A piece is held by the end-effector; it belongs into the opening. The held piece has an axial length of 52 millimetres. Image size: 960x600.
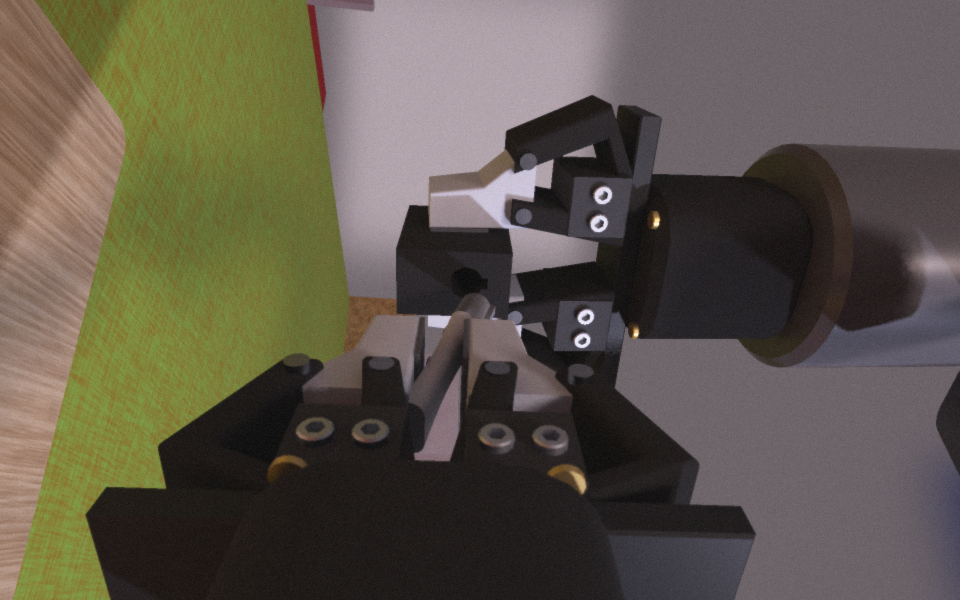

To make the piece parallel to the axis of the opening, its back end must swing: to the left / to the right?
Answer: right
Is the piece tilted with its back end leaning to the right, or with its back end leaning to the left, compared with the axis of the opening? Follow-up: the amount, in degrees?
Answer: 14 deg left
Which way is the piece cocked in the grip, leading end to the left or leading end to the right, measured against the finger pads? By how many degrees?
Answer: 14 deg right
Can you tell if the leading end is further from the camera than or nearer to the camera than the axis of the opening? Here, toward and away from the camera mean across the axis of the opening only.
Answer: further
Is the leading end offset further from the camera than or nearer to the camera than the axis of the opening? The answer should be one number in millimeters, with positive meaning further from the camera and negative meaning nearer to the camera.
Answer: 3
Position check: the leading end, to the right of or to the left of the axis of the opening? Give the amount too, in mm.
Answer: 3 mm right
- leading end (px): x=476, y=305
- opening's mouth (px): x=466, y=283
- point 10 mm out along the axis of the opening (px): x=465, y=299
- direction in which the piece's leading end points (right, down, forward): [0.23, -0.42, 0.88]
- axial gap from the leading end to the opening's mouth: 7 mm
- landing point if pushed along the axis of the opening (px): x=476, y=294
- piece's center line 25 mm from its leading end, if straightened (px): x=477, y=355
